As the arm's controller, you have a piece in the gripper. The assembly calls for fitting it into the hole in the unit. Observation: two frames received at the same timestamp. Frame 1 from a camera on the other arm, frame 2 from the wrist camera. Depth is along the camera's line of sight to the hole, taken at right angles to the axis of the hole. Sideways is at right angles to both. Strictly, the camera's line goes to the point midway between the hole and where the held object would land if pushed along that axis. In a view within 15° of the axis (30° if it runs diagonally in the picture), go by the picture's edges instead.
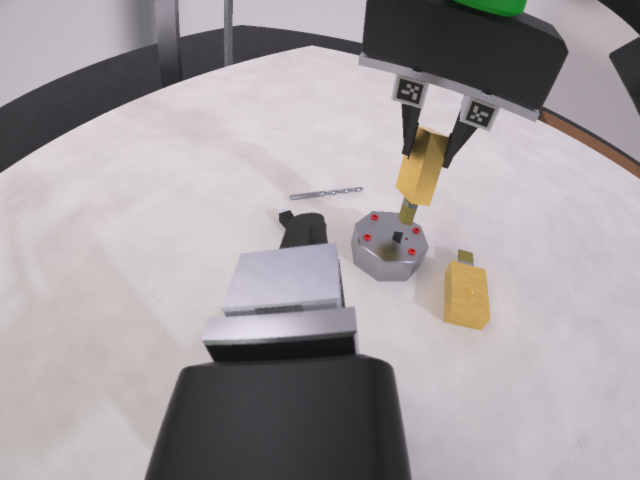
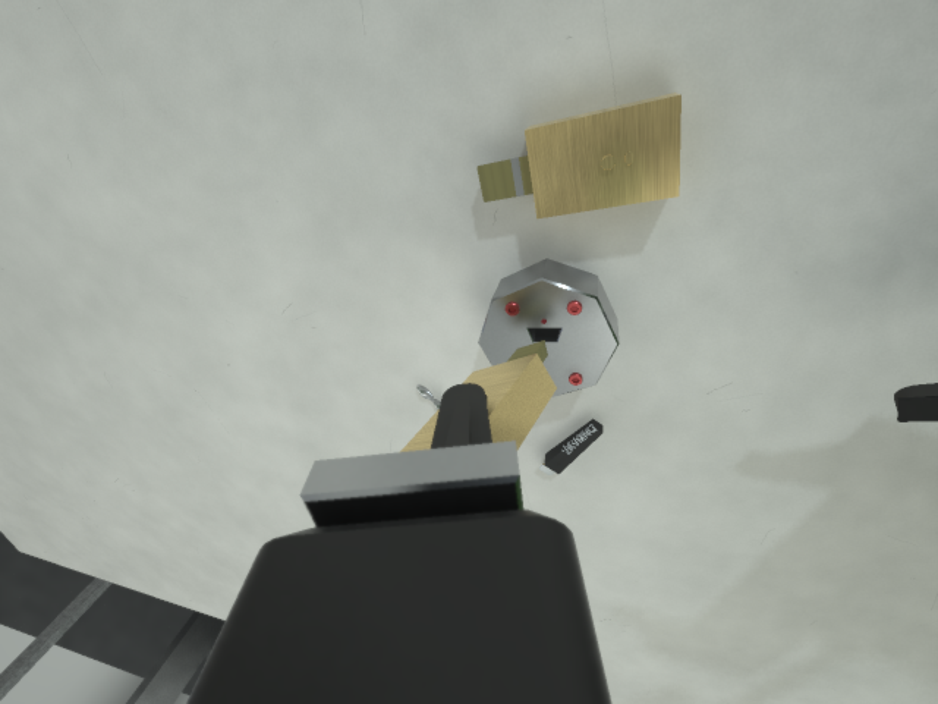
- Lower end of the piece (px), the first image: [404, 221]
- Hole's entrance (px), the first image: [397, 236]
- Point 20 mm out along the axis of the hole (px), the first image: [405, 213]
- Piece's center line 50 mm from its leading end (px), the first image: [425, 148]
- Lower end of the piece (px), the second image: [534, 350]
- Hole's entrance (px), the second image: [544, 335]
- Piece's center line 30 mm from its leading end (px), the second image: [495, 401]
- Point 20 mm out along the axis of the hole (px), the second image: [538, 365]
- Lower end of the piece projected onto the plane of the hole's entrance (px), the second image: [538, 333]
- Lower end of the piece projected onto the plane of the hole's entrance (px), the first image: [399, 234]

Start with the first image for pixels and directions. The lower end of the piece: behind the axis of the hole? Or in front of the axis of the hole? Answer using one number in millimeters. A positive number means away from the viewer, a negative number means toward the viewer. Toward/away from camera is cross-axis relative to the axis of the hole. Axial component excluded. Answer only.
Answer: 2.2

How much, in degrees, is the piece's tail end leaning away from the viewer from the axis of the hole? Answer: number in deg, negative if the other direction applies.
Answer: 16.4

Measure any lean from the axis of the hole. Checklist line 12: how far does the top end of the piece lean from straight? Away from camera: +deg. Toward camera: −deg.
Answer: 16.4°

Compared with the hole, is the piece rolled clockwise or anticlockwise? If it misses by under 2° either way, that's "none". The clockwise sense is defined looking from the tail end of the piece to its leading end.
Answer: Anticlockwise
